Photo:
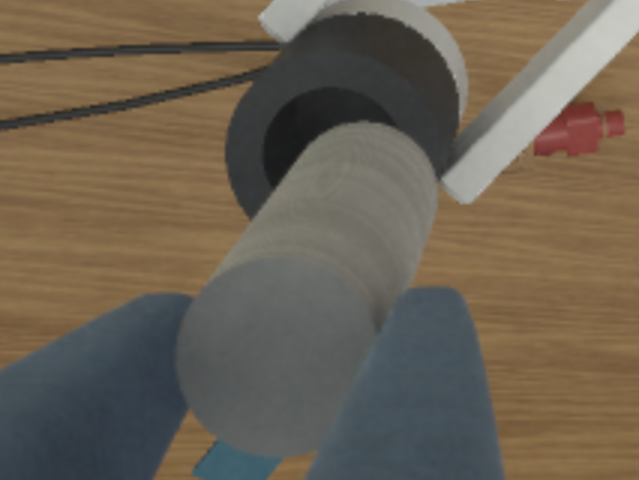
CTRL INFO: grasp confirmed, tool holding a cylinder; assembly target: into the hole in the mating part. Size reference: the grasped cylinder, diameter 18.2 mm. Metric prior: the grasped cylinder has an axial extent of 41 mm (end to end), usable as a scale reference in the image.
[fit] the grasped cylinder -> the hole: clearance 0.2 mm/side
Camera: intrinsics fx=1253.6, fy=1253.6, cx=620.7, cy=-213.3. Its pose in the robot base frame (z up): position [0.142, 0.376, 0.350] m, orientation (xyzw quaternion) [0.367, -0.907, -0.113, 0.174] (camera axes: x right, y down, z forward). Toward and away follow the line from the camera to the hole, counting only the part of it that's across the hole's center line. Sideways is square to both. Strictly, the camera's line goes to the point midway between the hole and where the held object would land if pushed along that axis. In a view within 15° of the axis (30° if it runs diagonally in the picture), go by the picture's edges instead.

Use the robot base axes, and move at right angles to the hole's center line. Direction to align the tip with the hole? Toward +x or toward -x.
+x
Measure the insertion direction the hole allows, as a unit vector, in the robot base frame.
[-0.33, 0.00, -0.94]
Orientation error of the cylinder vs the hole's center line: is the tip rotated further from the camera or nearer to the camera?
Further
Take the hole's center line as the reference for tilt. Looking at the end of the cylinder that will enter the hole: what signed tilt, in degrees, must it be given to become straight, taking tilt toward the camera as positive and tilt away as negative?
4.6°
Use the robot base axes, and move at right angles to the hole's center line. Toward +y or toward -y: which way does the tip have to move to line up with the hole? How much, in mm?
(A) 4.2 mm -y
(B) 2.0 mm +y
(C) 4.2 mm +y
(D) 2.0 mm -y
C
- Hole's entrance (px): (333, 156)
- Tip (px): (363, 196)
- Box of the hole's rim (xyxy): [262, 87, 404, 224]
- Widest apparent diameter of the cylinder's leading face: 150 px
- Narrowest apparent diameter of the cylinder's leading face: 147 px
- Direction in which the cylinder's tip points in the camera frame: [-0.02, -0.03, 1.00]
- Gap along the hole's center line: 11.3 mm
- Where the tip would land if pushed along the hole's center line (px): (381, 158)
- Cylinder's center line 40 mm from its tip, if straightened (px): (270, 388)
